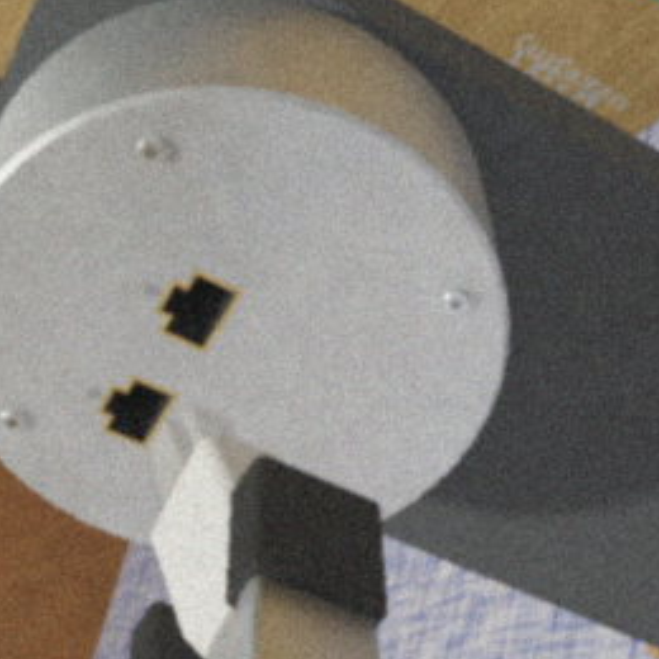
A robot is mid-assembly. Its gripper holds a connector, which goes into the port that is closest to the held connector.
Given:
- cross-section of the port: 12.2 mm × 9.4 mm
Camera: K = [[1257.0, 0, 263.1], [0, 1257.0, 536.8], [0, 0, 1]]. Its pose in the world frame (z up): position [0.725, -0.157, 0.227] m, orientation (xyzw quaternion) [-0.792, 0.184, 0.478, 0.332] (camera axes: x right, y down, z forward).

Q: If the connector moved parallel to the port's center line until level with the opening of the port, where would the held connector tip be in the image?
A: (202, 315)
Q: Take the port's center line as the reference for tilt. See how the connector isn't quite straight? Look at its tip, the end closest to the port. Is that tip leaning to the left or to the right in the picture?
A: Left
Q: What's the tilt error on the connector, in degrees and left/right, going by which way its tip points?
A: 14° left
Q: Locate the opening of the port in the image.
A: (200, 312)
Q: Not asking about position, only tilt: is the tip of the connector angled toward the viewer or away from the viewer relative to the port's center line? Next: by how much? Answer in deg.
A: away, 12°
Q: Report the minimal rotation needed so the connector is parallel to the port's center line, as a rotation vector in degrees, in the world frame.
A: [-9, 0, -16]
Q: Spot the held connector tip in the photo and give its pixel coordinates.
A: (191, 443)
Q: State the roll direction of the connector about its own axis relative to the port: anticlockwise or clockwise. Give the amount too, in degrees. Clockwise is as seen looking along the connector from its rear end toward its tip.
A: 0°
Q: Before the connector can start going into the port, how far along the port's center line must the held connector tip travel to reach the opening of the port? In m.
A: 0.032 m
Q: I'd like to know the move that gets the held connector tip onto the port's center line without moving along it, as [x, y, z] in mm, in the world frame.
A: [0.4, 0.0, 0.7]
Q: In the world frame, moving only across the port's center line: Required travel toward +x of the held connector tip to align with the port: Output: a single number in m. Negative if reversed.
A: 0.000
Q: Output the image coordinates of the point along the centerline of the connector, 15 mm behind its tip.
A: (215, 499)
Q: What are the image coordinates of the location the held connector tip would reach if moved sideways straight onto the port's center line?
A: (188, 440)
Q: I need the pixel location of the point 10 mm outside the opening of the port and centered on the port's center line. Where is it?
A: (196, 349)
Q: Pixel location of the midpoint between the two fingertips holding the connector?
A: (249, 570)
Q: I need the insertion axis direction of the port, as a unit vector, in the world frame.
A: [-0.02, 1.00, 0.00]
